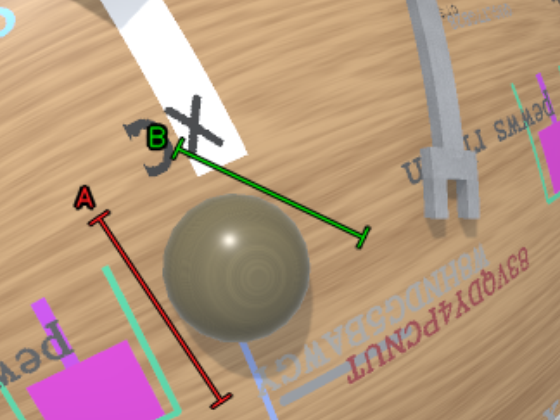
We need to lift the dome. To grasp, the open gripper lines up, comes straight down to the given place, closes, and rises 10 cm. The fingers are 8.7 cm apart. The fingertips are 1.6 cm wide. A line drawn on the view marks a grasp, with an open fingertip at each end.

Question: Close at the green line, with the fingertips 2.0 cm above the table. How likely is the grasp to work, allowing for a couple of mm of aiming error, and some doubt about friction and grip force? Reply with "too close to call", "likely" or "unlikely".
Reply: unlikely
